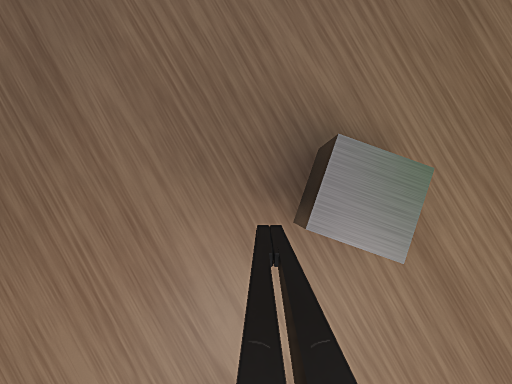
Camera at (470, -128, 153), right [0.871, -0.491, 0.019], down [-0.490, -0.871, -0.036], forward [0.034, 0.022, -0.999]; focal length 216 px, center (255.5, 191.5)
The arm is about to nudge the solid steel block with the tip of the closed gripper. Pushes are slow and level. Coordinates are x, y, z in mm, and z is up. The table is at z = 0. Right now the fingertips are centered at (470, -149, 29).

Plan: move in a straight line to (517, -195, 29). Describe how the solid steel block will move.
It slides along with almost no turn.
